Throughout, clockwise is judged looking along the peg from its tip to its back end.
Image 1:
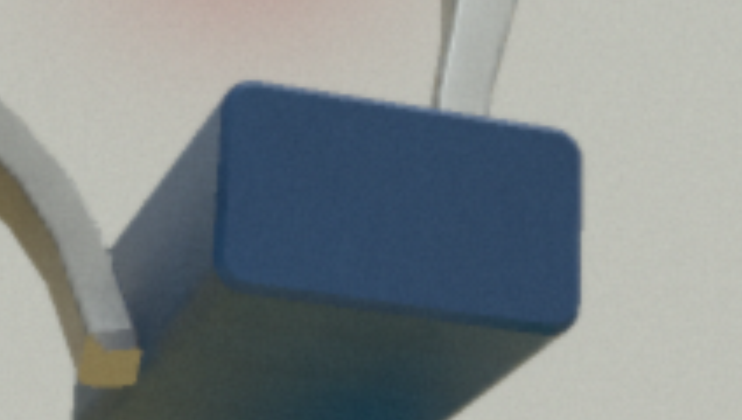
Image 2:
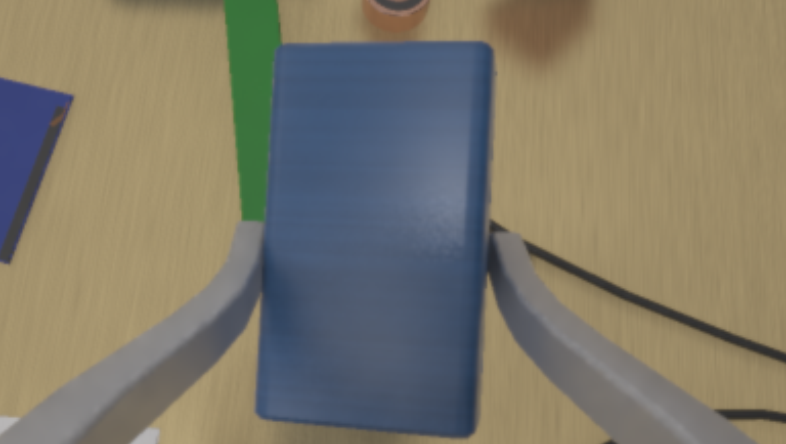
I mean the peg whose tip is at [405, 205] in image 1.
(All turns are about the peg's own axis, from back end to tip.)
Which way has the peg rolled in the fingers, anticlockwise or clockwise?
Clockwise
